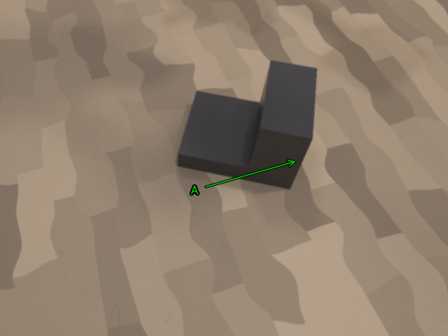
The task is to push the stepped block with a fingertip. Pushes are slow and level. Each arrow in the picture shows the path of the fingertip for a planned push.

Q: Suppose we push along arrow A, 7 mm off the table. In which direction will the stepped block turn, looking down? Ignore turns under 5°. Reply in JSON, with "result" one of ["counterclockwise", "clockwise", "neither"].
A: {"result": "counterclockwise"}
